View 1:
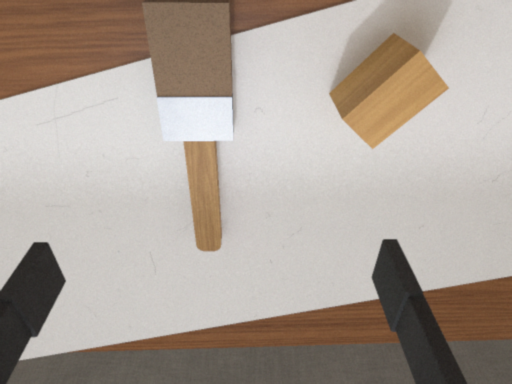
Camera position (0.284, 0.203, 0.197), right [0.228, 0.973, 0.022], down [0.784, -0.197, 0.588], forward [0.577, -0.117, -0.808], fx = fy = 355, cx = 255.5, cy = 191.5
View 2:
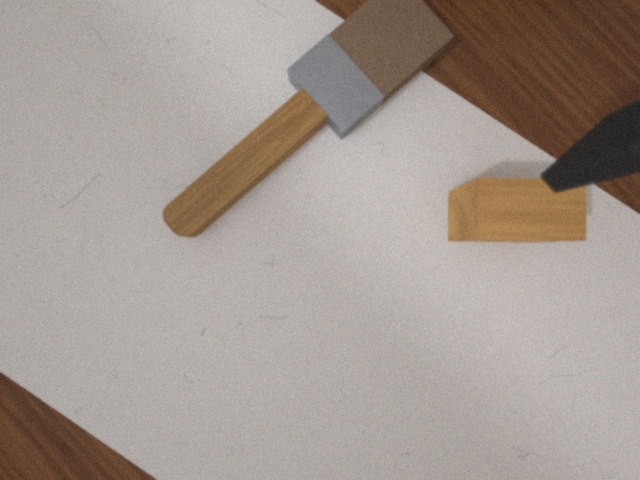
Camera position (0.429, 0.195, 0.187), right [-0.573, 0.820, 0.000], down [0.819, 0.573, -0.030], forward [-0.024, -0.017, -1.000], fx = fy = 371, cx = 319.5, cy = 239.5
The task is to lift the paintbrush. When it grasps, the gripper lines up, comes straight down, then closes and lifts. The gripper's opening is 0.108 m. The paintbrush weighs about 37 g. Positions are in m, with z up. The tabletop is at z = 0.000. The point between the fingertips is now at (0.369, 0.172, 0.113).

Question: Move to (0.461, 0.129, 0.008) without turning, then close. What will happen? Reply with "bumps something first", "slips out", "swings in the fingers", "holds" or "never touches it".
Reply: holds
